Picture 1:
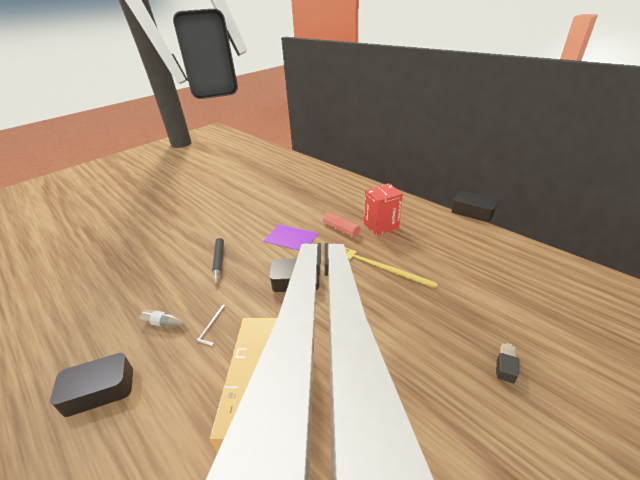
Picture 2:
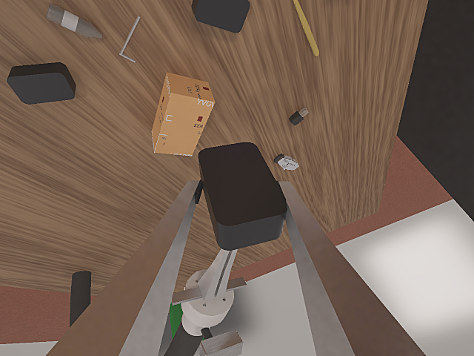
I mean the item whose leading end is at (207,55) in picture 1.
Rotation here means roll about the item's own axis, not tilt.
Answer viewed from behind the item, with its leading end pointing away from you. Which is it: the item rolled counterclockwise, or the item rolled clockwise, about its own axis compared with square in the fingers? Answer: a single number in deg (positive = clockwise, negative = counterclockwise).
-17
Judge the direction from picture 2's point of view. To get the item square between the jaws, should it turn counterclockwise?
no
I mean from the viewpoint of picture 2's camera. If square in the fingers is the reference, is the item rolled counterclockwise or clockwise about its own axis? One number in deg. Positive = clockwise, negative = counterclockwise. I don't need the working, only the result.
-17
